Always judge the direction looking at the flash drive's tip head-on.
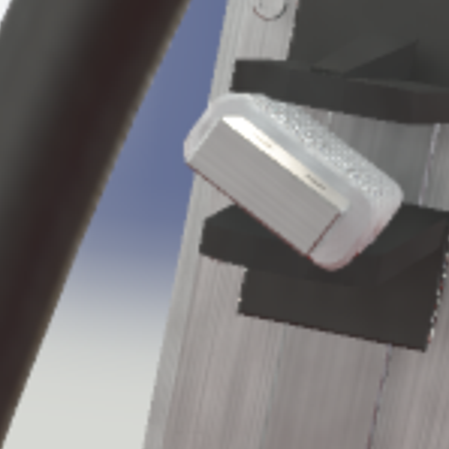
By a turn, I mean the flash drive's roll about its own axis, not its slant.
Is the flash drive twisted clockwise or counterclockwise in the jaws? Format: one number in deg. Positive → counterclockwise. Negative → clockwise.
-26
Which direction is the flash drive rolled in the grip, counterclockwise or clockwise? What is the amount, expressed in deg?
26° clockwise
